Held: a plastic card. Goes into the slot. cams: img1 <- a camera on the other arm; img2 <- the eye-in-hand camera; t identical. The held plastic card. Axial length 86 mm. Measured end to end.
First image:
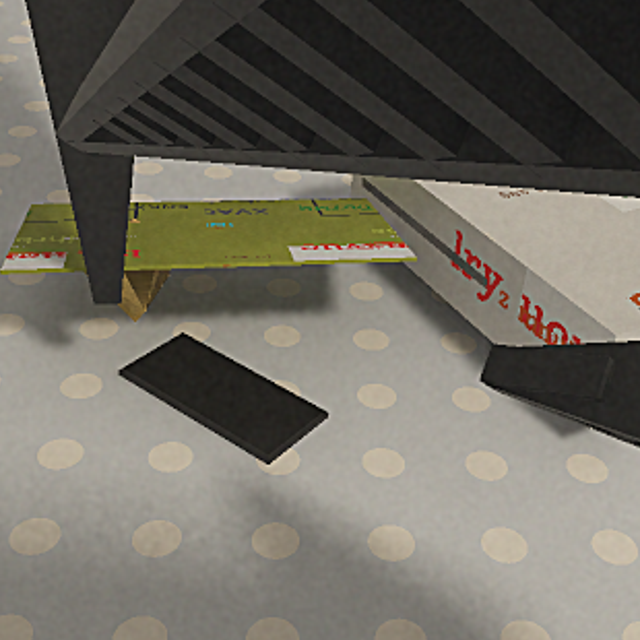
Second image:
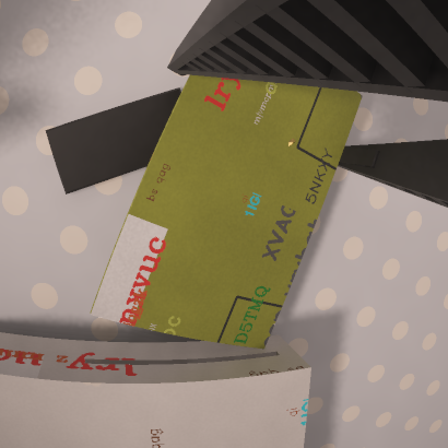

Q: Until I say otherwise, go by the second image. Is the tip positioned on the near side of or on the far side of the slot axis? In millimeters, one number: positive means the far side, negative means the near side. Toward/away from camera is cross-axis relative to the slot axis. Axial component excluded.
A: -2.6
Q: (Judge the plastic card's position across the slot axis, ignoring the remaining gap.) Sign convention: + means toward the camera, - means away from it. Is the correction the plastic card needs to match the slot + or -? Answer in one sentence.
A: The correction is -.
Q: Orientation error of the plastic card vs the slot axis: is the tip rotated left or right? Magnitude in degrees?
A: 20° left
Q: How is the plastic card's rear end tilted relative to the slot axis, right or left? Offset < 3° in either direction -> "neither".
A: right
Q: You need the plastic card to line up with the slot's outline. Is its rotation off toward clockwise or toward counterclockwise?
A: It's off toward counterclockwise.
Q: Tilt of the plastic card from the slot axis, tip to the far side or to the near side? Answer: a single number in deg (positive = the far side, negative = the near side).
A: -4
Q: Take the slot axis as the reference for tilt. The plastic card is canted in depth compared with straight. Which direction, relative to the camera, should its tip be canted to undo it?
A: Away from the camera
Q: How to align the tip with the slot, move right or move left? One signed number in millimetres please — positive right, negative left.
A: -0.4
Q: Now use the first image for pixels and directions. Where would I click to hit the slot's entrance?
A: x=419, y=228
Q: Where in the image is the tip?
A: x=389, y=226
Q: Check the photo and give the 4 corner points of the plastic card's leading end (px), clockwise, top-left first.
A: x=368, y=199, x=415, y=255, x=415, y=259, x=368, y=202
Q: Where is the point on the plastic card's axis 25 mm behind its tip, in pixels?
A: x=287, y=228
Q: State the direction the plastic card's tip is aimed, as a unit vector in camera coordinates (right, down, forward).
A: [0.98, -0.03, 0.21]
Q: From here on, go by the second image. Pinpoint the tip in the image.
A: x=186, y=337
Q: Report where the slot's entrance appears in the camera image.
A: x=185, y=361
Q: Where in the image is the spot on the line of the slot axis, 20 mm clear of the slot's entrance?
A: x=184, y=297
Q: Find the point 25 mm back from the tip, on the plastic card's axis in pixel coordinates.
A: x=219, y=254
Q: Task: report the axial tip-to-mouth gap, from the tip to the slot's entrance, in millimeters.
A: 9.2
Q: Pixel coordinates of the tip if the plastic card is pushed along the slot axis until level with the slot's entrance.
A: x=186, y=365
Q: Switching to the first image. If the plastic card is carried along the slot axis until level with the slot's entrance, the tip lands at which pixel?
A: x=420, y=219
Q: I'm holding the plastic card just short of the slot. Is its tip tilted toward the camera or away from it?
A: Toward the camera.
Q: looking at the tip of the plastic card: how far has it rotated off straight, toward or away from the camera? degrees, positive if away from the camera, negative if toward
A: -17°
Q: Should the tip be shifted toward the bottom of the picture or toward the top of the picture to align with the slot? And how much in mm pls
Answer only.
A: 2.2 mm down
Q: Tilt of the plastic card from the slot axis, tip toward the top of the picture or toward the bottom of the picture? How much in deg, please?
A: 11° down
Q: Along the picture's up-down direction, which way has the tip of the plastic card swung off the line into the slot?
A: Downward
